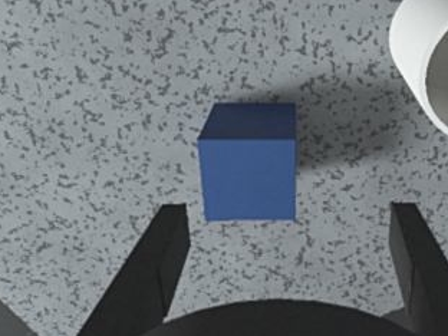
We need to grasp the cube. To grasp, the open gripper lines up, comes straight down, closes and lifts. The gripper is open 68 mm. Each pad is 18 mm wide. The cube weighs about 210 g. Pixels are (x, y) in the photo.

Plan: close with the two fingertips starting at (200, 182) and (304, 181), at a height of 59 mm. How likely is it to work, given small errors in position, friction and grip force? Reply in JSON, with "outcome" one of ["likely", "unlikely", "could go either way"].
{"outcome": "could go either way"}
